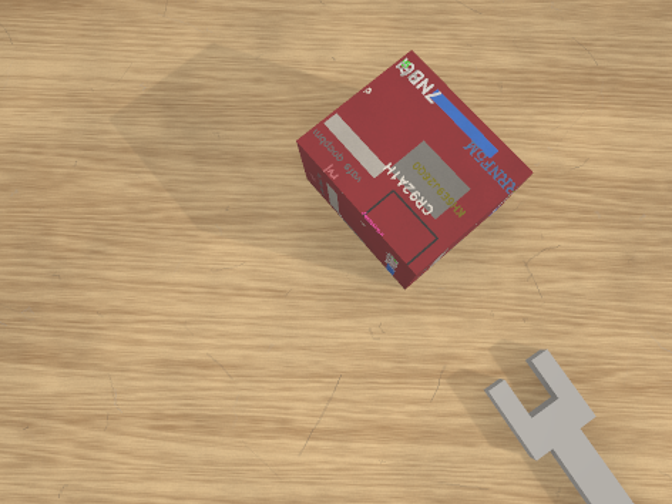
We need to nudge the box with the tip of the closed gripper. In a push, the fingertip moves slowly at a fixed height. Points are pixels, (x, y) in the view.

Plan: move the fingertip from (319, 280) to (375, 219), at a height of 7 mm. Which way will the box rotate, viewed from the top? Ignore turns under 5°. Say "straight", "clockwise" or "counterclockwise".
straight
